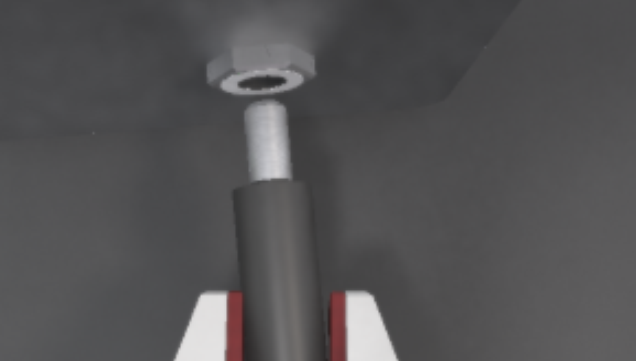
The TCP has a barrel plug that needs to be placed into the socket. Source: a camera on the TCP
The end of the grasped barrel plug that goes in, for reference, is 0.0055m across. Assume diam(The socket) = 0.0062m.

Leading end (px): (264, 104)
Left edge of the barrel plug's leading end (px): (249, 105)
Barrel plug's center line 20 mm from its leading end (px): (278, 258)
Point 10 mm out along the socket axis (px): (269, 163)
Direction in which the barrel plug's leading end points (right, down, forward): [-0.09, -1.00, 0.00]
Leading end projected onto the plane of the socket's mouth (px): (263, 94)
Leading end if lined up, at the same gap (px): (263, 92)
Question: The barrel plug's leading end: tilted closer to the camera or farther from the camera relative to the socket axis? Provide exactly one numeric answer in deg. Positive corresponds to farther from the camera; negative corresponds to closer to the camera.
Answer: 0
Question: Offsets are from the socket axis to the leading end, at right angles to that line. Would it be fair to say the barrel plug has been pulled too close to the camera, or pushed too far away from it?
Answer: pushed
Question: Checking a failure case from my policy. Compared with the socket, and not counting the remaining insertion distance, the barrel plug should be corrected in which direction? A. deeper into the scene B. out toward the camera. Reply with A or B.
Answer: B
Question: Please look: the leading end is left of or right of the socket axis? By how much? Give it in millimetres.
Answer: 0.1 mm right
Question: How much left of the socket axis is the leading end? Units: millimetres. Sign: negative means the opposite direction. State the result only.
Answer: -0.1
